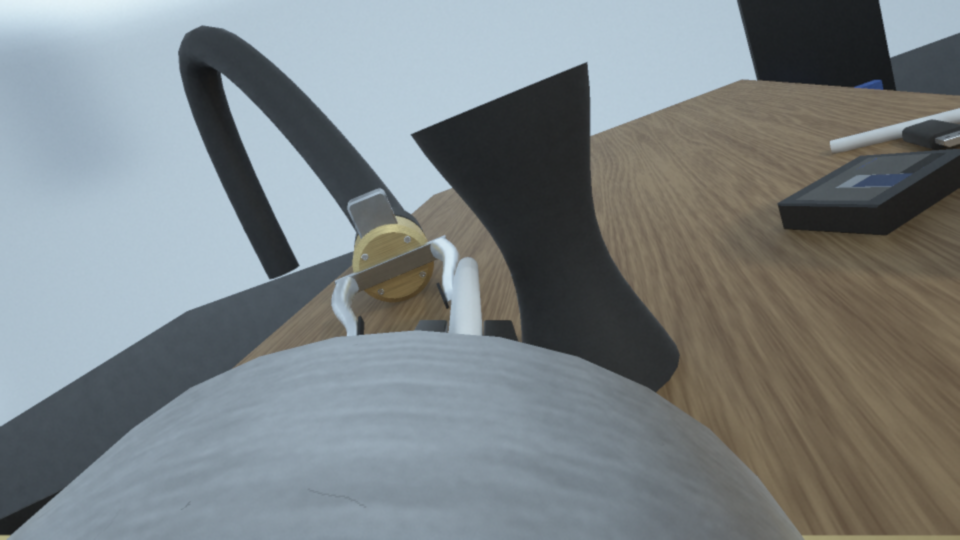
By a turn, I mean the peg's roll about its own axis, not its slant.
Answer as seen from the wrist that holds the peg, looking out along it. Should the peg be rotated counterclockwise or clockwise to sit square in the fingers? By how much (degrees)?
18° counterclockwise
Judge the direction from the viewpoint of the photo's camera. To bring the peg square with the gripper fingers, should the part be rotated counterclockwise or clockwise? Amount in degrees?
18° counterclockwise
